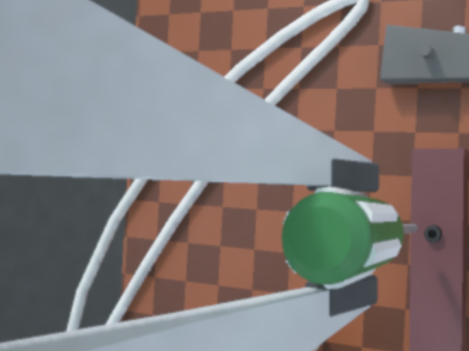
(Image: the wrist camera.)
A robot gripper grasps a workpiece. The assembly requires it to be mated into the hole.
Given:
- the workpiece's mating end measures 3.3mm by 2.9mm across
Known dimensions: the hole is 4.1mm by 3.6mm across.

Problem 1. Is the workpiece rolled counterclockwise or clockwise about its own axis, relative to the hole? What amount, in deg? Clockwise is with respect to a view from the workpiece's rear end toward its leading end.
Unclear from this view: somewhere between 37° clockwise and 5° counterclockwise. I'd look again from closer, or from another side.
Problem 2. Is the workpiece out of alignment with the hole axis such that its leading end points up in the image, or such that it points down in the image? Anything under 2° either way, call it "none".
none
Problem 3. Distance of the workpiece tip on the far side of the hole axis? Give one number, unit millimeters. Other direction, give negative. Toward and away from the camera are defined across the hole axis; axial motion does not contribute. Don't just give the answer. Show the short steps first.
Leading end at [413, 228], hole at [432, 234]
Gap along the axis ≈ 11.8 mm
Pushed straight in, it lands at [422, 226]
Its miss has a component of 7.9 px farther from the camera
Scale that way ≈ 2.37 px/mm
Offset = 7.9 / 2.37 = 3.3 mm
Answer: 3.3
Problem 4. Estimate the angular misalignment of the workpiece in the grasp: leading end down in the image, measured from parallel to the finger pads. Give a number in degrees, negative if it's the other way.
2
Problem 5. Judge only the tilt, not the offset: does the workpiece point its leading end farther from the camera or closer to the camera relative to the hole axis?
farther
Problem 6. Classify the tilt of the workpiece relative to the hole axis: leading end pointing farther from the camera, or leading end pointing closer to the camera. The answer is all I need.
farther
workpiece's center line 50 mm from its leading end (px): [387, 231]
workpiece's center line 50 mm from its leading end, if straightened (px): [365, 236]
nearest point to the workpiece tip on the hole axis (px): [424, 235]
